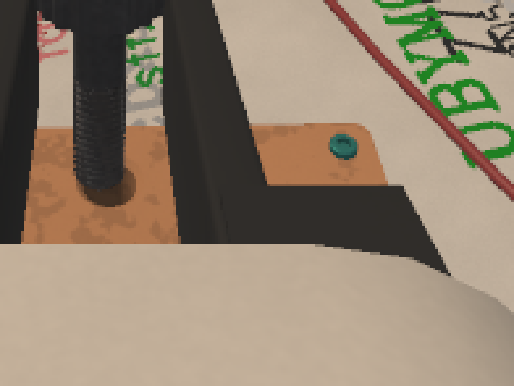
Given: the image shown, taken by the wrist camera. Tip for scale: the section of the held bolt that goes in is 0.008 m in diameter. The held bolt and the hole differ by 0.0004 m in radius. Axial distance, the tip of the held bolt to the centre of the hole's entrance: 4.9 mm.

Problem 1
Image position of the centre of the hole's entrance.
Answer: (109, 179)
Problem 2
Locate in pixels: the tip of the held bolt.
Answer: (99, 172)
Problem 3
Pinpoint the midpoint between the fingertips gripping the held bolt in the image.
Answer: (100, 33)
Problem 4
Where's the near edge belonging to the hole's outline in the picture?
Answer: (109, 202)
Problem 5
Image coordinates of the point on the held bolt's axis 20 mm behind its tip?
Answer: (99, 65)
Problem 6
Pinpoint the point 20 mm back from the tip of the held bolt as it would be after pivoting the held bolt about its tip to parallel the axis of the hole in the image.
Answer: (99, 76)
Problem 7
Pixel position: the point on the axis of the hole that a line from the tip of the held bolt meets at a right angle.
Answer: (109, 158)
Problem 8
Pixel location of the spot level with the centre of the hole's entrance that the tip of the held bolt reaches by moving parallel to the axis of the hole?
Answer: (99, 194)
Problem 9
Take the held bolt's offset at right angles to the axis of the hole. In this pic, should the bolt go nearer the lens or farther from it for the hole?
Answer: Farther
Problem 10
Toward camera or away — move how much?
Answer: 3 mm away from the camera.
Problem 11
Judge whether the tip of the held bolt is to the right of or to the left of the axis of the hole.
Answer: left
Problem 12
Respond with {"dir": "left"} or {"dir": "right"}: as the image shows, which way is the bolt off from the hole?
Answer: {"dir": "left"}
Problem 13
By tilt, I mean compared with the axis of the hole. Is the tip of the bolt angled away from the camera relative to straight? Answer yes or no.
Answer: no
